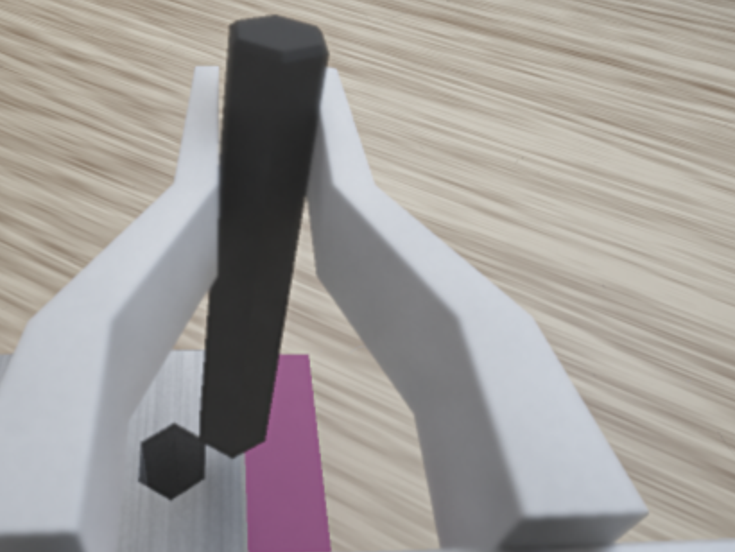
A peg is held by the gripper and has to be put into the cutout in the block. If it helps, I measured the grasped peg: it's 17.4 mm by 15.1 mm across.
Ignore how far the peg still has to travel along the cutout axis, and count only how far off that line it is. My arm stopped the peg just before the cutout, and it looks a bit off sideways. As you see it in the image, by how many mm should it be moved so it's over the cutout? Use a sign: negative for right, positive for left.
+14 mm
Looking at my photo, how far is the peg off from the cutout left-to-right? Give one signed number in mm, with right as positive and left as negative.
+14 mm
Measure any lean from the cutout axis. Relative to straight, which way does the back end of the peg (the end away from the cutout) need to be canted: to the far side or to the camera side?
Camera side
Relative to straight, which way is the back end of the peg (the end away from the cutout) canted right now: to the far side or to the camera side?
Far side
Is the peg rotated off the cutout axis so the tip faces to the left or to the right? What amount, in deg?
Left, 4°
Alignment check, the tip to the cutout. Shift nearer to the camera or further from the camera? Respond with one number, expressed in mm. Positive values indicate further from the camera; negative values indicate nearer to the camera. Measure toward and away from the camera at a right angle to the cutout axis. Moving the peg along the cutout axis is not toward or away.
-2
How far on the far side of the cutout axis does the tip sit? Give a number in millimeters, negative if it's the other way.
+2
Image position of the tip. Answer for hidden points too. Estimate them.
(231, 427)
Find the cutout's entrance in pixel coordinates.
(172, 460)
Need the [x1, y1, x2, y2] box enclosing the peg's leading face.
[203, 401, 259, 454]
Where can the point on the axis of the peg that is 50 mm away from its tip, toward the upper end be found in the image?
(251, 264)
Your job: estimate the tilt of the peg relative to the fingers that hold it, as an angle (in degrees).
100°
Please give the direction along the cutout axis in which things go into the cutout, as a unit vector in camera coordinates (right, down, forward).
[-0.06, 0.74, 0.67]
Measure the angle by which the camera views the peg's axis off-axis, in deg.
35°
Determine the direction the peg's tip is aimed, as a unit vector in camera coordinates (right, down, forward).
[-0.10, 0.85, 0.52]
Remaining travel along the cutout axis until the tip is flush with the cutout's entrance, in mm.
11 mm
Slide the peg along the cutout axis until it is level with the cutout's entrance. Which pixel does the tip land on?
(230, 447)
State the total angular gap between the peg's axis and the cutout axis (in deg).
11°
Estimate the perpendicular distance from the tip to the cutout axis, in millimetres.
14 mm
